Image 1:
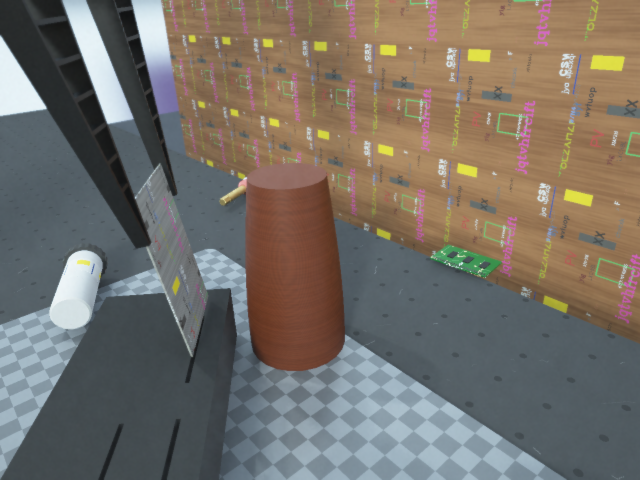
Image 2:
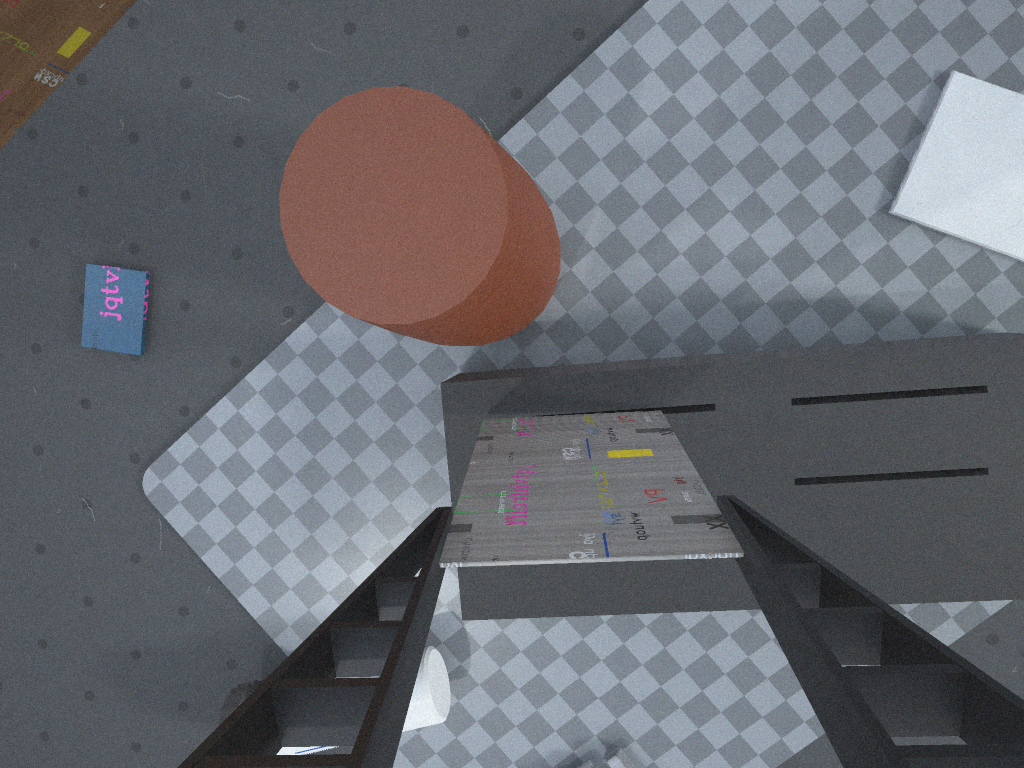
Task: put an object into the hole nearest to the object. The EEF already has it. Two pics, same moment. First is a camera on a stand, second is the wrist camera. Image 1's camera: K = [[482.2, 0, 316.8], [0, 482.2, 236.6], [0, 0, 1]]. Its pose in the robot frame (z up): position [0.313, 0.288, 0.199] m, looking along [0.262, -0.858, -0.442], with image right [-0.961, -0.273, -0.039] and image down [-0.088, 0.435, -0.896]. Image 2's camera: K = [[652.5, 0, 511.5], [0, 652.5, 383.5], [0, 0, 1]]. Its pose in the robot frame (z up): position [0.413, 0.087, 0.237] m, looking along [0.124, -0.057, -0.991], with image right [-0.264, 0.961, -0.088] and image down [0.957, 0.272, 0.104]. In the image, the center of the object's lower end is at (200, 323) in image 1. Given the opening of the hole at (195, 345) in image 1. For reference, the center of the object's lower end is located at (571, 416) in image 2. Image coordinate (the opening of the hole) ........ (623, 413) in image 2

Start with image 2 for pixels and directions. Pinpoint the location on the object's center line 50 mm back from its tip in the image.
(579, 480)
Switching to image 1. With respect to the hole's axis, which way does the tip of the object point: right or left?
right
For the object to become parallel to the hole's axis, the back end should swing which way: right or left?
right
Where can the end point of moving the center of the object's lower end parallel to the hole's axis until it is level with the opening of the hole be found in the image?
(201, 327)
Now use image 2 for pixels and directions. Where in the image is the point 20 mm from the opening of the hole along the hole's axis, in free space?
(629, 424)
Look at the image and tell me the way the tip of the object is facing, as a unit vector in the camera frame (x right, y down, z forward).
[0.05, -0.25, 0.97]
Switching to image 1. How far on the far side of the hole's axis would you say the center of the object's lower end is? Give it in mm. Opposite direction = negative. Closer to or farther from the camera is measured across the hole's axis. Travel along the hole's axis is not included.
15.2
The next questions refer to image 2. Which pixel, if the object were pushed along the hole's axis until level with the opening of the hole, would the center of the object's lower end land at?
(571, 414)
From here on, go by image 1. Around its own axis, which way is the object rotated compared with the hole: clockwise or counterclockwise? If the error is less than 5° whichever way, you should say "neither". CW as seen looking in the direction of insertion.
neither
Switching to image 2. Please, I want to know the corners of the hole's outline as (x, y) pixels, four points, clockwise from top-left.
(533, 415), (714, 403), (715, 410), (534, 422)
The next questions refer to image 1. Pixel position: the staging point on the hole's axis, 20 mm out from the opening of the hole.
(190, 314)
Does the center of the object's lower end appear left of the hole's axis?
no
